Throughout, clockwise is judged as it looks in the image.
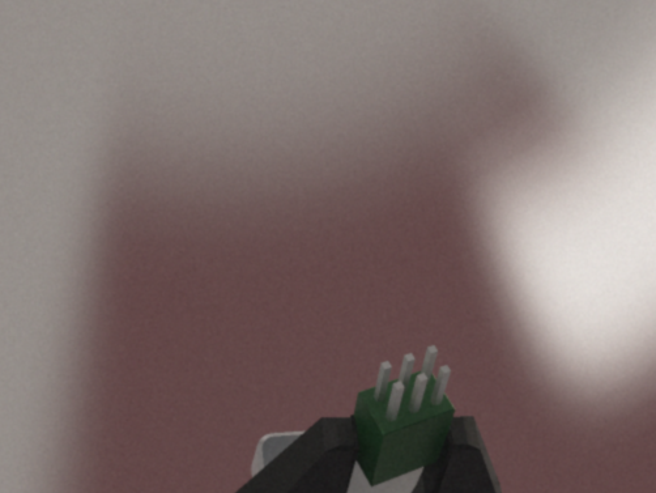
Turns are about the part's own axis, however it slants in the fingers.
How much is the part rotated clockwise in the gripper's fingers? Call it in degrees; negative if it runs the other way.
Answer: -21

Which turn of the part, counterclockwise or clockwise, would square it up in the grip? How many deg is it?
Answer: Clockwise, 21°
